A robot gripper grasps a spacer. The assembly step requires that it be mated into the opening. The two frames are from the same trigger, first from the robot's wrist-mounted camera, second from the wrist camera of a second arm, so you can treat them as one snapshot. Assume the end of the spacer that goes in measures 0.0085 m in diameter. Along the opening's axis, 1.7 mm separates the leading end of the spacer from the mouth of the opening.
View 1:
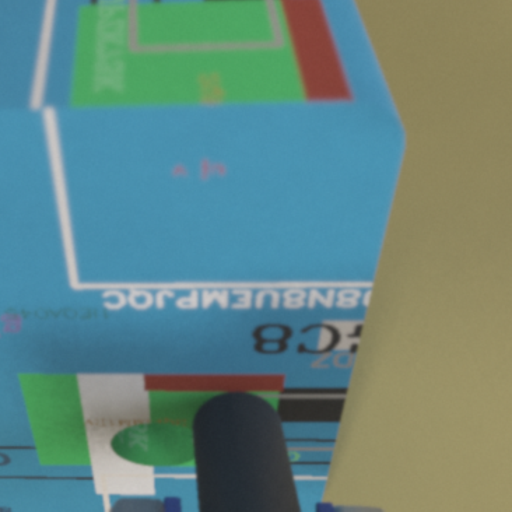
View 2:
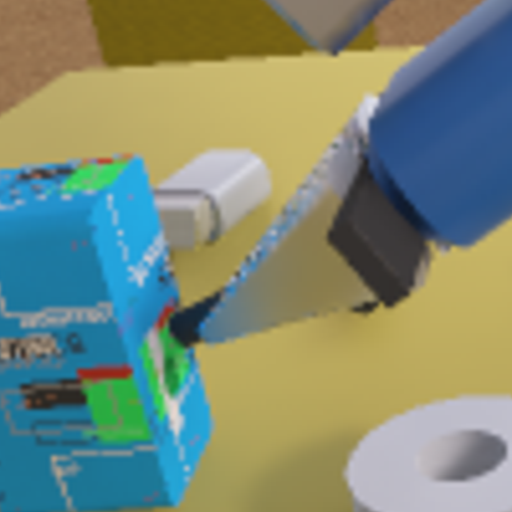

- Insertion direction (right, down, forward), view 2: [-0.99, 0.08, 0.14]
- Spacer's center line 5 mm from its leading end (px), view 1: (243, 472)
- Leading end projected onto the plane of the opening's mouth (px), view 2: (172, 332)
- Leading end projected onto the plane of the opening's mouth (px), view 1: (234, 410)
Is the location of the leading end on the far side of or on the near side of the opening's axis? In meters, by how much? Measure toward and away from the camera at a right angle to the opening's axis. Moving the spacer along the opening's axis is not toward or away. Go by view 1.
0.0070 m to the near side
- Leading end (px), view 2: (179, 331)
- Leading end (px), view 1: (236, 428)
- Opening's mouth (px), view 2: (171, 377)
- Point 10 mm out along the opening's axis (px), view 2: (213, 373)
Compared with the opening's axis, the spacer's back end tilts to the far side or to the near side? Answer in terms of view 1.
Near side
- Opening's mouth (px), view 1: (157, 445)
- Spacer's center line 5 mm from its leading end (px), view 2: (197, 322)
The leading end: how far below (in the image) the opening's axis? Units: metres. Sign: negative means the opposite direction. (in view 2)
-0.0100
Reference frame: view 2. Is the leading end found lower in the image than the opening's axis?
No
